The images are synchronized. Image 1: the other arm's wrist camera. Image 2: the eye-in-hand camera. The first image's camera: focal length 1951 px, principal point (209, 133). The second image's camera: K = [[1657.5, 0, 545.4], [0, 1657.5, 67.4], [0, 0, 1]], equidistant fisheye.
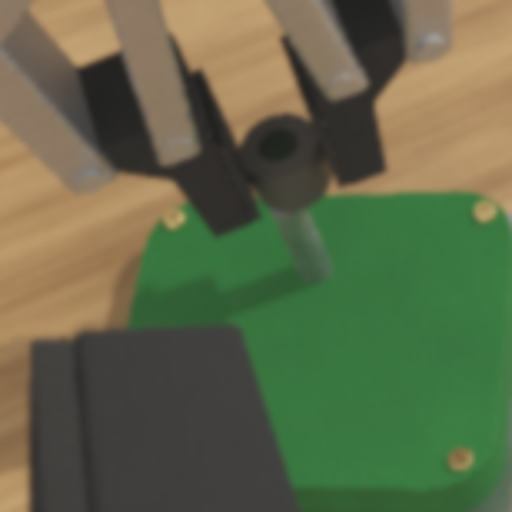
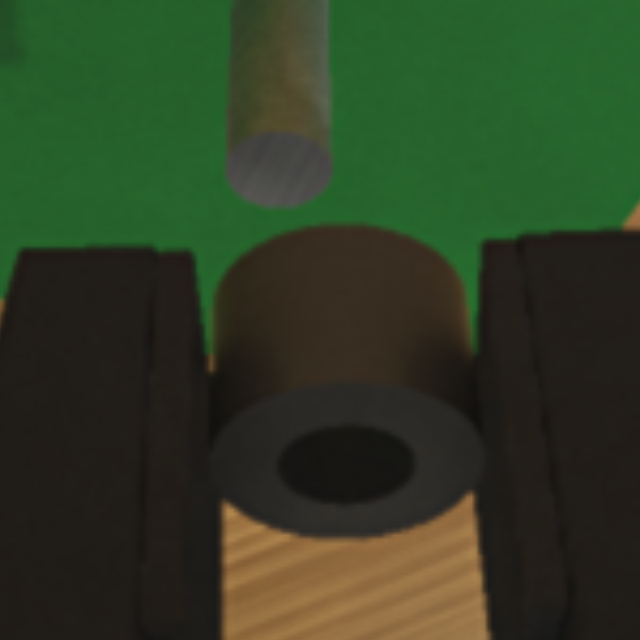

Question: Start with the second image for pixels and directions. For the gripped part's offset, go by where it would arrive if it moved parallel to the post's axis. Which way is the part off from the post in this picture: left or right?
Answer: right
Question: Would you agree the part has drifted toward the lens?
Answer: No
